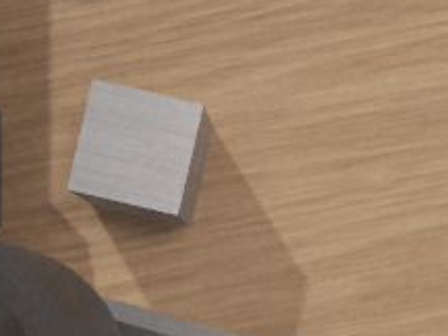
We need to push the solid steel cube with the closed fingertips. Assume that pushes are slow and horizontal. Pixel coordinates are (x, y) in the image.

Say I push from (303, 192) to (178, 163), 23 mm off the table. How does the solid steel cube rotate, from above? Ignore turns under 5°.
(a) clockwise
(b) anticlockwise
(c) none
c
